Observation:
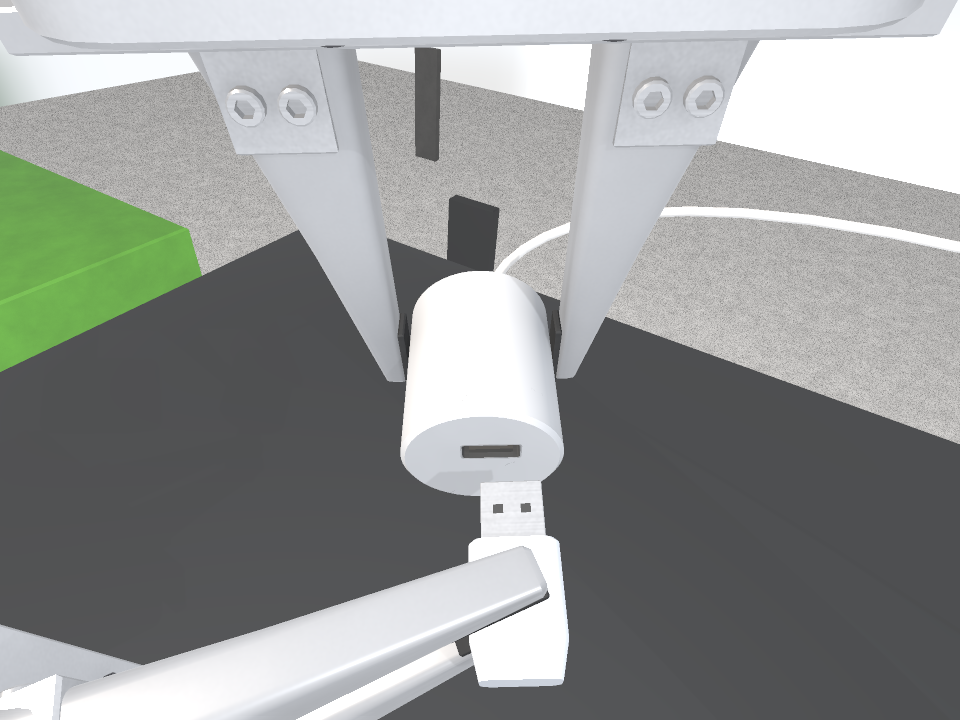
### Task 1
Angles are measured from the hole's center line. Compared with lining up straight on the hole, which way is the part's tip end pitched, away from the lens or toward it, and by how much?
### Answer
Toward the lens, 2°
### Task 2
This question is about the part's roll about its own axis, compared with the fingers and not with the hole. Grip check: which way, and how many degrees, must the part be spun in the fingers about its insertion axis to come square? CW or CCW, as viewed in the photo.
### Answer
CCW 4°
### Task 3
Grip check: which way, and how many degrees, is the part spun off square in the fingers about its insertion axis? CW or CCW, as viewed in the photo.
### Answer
CW 4°
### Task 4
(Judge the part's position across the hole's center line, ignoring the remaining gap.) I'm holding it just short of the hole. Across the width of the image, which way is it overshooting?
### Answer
To the right.
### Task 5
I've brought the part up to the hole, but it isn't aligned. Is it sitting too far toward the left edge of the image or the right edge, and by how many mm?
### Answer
The right edge, 3.7 mm
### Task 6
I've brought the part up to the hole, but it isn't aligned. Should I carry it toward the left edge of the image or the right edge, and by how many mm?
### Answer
The left edge, 3.7 mm
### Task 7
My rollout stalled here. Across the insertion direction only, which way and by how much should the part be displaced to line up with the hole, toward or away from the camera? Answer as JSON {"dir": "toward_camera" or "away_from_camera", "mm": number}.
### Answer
{"dir": "away_from_camera", "mm": 2.8}
